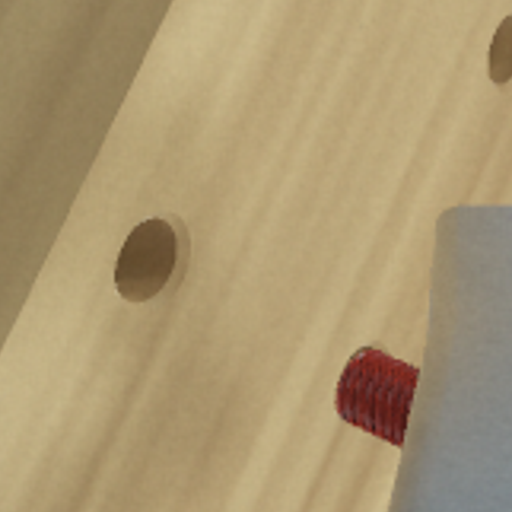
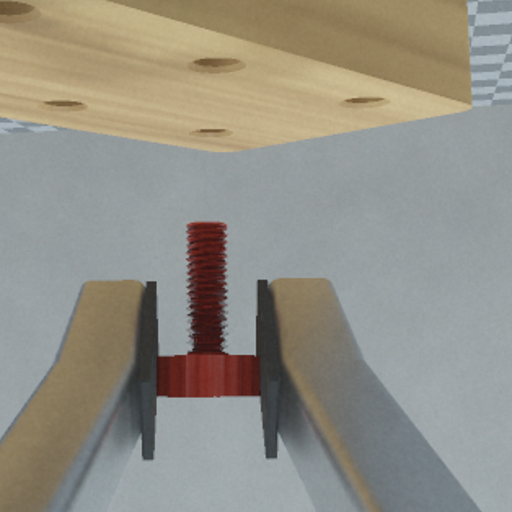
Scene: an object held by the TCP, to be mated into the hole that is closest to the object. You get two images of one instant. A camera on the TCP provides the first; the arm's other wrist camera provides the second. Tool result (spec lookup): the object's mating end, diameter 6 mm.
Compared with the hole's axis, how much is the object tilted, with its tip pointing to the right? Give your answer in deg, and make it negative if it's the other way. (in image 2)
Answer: 0

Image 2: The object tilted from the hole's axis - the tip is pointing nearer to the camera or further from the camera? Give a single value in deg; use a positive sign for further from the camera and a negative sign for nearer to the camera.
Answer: 3

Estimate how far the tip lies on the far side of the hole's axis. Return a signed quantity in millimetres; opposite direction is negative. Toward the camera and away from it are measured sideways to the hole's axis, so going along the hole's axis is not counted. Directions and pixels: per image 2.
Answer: -2.5

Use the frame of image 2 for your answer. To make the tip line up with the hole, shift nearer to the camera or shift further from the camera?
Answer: Further
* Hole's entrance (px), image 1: (153, 263)
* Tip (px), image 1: (360, 385)
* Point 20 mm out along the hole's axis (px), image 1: (345, 337)
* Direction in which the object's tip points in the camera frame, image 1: [-0.79, -0.28, 0.55]
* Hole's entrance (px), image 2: (216, 65)
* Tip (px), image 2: (206, 224)
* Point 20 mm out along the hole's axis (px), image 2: (218, 203)
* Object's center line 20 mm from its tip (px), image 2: (207, 370)
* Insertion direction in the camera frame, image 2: [-0.01, -0.99, 0.13]
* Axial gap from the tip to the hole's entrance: 23.3 mm
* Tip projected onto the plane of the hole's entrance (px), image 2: (204, 61)
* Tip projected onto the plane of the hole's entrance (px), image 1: (133, 295)

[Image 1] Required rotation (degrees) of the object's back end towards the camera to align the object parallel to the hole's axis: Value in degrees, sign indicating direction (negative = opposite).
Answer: -2
